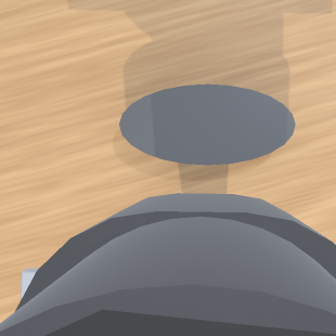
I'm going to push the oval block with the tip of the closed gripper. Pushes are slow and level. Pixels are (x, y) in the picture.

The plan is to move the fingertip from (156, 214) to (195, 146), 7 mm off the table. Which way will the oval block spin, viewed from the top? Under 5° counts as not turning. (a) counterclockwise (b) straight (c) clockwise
b
